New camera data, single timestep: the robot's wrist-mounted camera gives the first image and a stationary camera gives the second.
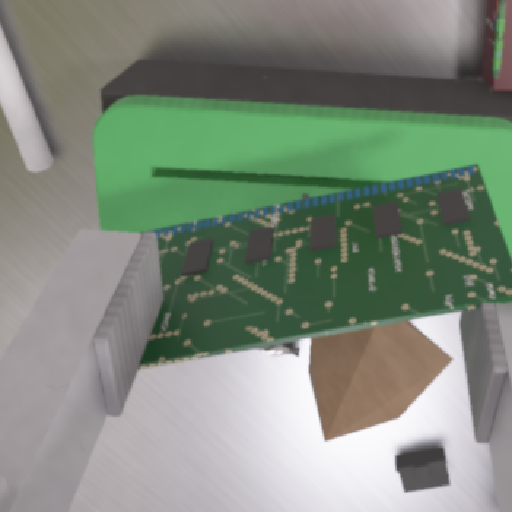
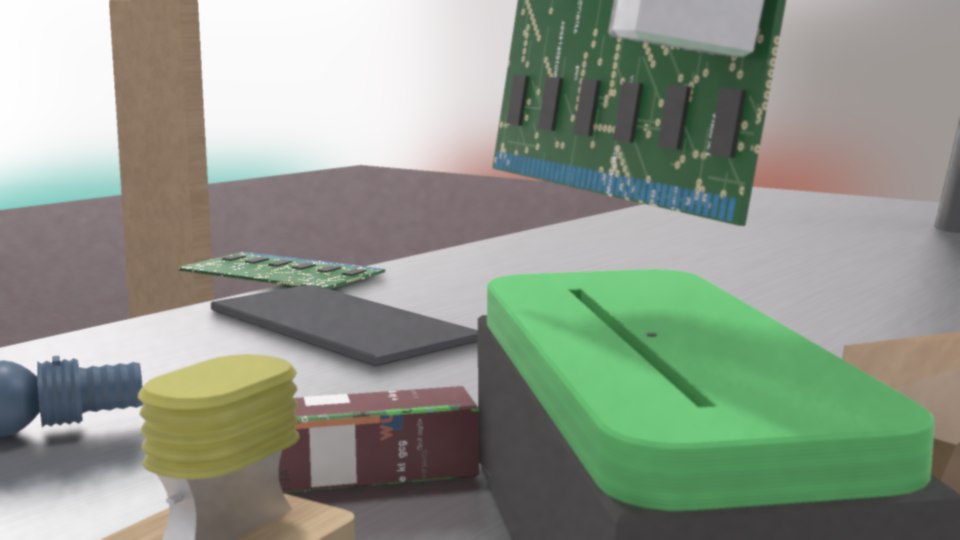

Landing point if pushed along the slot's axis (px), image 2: (594, 338)
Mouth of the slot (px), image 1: (306, 181)
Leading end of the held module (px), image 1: (299, 202)
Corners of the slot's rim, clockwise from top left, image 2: (568, 289), (581, 289), (716, 404), (697, 405)
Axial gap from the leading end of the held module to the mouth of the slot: 27.7 mm
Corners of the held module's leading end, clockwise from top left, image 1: (136, 232), (469, 165), (470, 170), (139, 237)
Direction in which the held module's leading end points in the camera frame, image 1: [-0.02, -0.53, 0.85]
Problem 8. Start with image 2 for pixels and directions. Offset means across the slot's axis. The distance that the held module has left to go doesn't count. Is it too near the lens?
Yes
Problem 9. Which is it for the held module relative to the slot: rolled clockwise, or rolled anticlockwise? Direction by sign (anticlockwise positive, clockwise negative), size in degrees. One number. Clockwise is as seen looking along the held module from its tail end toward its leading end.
16
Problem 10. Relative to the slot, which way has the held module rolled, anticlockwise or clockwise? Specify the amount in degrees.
Anticlockwise, 16°
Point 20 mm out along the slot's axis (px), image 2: (631, 232)
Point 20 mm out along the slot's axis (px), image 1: (300, 213)
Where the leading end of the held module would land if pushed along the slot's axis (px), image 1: (307, 158)
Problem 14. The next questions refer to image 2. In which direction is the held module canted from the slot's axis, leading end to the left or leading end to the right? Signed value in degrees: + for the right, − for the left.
-8
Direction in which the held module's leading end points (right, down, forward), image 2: [-0.15, 0.98, 0.13]
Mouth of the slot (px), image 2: (628, 336)
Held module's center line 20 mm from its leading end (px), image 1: (296, 257)
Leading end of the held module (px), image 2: (596, 192)
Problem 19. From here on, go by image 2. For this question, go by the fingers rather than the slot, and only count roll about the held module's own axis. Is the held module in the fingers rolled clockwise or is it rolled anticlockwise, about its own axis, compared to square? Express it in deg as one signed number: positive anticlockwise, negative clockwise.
16
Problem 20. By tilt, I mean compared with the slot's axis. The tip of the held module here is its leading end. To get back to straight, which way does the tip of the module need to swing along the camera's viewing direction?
Away from the camera
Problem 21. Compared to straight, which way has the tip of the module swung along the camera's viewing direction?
Toward the camera
